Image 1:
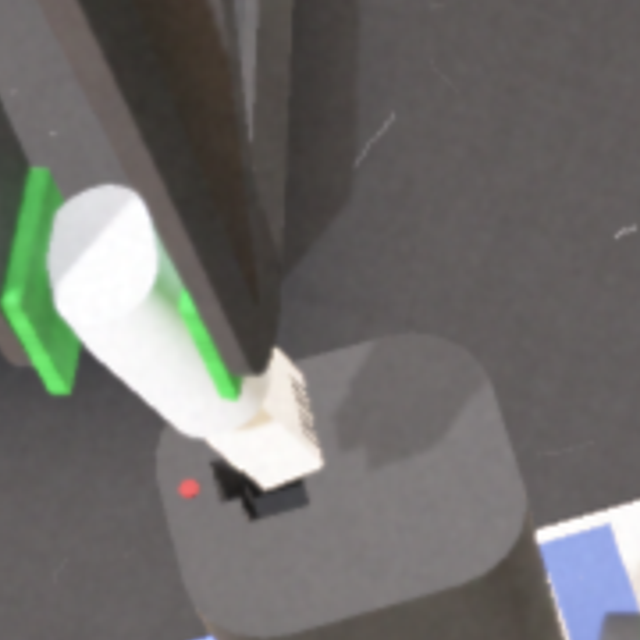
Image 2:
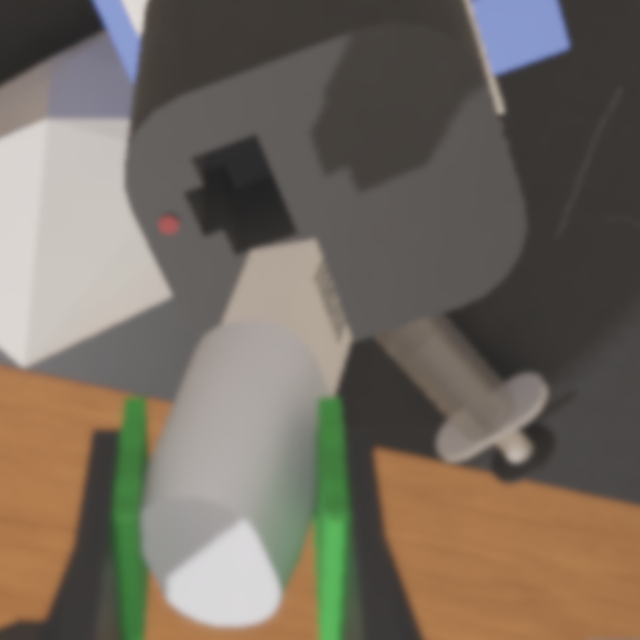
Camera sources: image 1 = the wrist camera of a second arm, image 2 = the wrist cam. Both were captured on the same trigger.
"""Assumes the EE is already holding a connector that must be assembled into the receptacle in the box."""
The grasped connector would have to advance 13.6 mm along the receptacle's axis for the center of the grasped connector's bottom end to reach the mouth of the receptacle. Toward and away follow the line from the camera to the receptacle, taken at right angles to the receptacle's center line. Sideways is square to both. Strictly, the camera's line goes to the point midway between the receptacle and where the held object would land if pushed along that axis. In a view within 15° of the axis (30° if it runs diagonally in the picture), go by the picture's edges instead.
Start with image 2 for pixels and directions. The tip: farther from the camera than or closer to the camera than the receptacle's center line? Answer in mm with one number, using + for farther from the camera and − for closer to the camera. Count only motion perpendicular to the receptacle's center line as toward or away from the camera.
+3.4
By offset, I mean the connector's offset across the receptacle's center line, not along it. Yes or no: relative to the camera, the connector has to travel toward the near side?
Yes
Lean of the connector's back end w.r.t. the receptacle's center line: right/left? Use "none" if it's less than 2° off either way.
Left
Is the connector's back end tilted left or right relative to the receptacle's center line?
Left
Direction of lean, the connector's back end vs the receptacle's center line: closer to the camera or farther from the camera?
Farther
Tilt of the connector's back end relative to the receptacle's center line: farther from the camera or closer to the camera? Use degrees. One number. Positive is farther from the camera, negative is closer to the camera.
+4
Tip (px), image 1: (284, 432)
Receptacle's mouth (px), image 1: (266, 468)
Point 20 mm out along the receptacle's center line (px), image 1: (222, 371)
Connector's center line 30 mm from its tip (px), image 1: (140, 292)
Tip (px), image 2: (302, 293)
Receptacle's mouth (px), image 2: (245, 196)
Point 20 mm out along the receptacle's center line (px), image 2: (245, 300)
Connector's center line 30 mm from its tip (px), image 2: (229, 502)
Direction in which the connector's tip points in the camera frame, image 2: [0.23, -0.69, 0.69]
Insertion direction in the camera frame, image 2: [0.00, -0.64, 0.77]
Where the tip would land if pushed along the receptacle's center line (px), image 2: (298, 223)
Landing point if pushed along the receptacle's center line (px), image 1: (311, 495)
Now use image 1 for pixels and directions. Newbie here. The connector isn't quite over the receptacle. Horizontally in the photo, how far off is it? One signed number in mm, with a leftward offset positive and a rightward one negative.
-3.4 mm
